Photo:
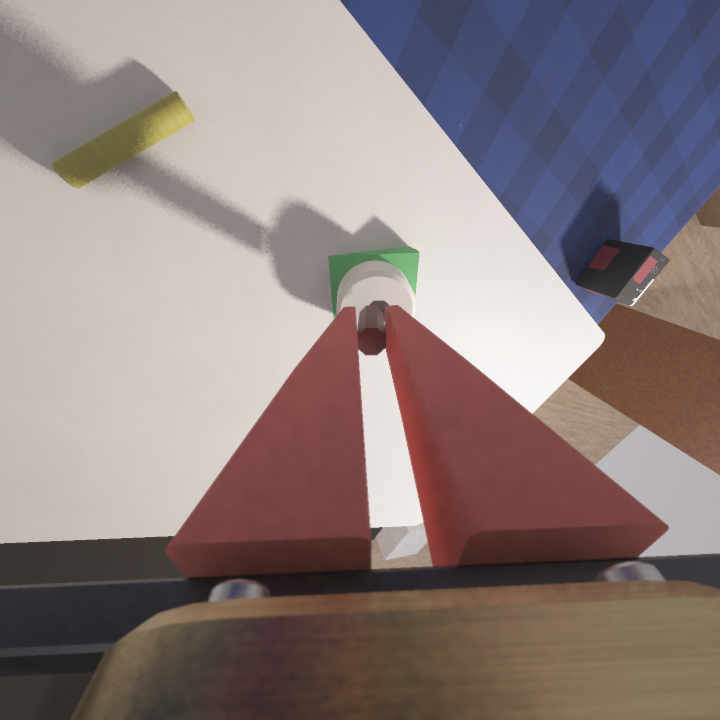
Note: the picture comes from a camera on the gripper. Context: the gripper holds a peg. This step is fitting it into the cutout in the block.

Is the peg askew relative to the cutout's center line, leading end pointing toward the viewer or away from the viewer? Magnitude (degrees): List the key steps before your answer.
Leading end at (371, 316)
20 mm back along its center line: (371, 332)
If it were straight, that would be at (374, 340)
The difference has a component of 8.0 px toward the viewer
At about 2.28 px/mm, that's 8.0 / 2.28 = 3.5 mm
Its tail end leans asin(3.5 / 20) = 10° that way, so its leading end points away from the viewer
Answer: Away, 10 deg
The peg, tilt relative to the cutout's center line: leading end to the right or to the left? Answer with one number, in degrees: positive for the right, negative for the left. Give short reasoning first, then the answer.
Leading end at (371, 316)
20 mm back along its center line: (371, 332)
If it were straight, that would be at (374, 340)
The difference has a component of 2.1 px to the left
At about 2.66 px/mm, that's 2.1 / 2.66 = 0.8 mm
Its tail end leans asin(0.8 / 20) = 2° that way, so its leading end points to the right
Answer: 2
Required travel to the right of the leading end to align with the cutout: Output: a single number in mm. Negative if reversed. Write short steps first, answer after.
Leading end at (371, 316), cutout at (378, 312)
Gap along the axis ≈ 4.2 mm
Pushed straight in, it lands at (370, 312)
Its miss has a component of 8.1 px to the left
Scale that way ≈ 2.22 px/mm
Offset = 8.1 / 2.22 = 3.6 mm
Answer: 3.6
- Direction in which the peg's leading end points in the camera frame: [0.04, -0.43, 0.90]
